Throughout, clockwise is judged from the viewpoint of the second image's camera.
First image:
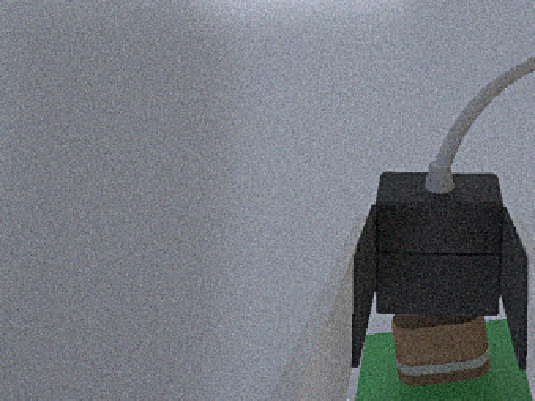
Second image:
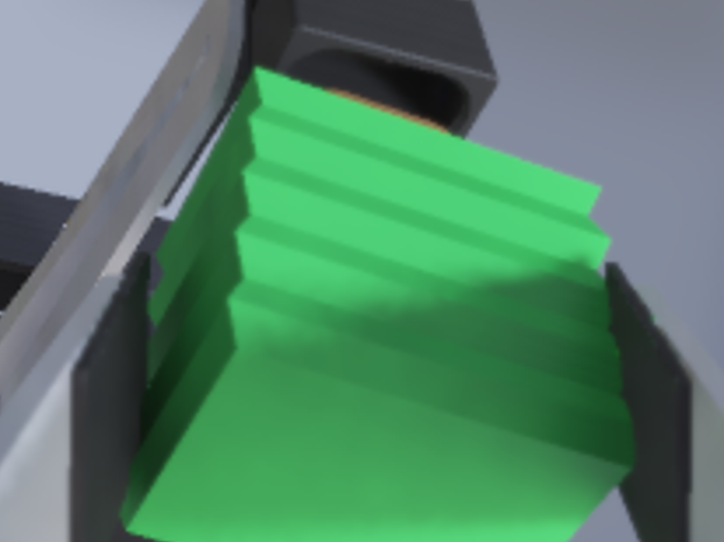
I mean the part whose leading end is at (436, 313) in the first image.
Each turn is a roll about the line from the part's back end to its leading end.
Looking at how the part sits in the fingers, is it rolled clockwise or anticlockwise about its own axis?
clockwise

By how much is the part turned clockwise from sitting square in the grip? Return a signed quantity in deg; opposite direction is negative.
23
